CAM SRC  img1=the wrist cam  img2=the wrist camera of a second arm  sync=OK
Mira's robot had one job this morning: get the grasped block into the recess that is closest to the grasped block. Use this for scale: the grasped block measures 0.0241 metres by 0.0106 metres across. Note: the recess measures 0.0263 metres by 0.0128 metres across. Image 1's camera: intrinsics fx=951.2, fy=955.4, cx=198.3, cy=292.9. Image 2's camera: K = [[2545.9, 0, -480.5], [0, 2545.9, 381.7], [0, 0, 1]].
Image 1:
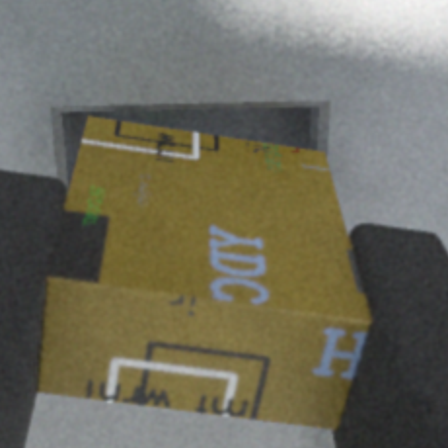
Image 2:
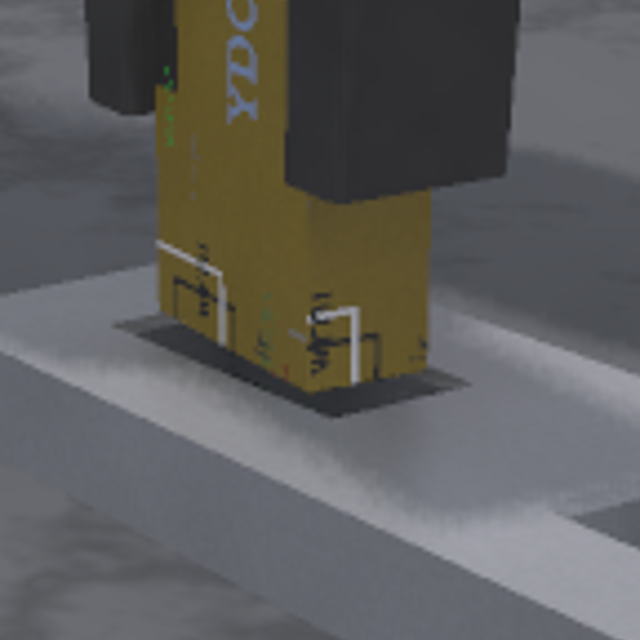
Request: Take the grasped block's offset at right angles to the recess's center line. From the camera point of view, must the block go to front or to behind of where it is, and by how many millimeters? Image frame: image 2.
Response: To behind, 0.9 mm
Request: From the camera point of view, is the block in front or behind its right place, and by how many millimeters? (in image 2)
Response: In front, 0.9 mm
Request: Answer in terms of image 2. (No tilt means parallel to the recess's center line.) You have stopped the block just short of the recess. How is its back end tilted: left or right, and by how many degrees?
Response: Left, 3°
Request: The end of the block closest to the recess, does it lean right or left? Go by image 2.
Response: It leans right.
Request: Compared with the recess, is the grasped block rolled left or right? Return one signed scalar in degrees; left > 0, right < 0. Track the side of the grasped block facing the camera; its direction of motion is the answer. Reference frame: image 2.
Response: 10
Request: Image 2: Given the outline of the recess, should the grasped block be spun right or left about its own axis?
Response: Right
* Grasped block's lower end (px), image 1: [199, 181]
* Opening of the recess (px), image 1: [192, 171]
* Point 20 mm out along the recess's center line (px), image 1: [195, 261]
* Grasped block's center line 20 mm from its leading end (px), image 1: [199, 282]
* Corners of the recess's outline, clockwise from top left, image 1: [60, 115], [320, 109], [314, 224], [71, 230]
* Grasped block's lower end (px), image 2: [286, 340]
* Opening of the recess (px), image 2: [284, 353]
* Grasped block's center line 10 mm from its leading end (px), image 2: [287, 225]
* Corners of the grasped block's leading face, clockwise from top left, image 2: [159, 311], [268, 291], [427, 371], [307, 394]
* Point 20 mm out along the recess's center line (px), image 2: [296, 120]
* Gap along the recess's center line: 1.4 mm
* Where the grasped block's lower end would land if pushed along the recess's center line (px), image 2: [286, 356]
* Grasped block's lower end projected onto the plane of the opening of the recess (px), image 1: [199, 175]
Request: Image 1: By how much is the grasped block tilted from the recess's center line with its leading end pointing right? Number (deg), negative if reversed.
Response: 1
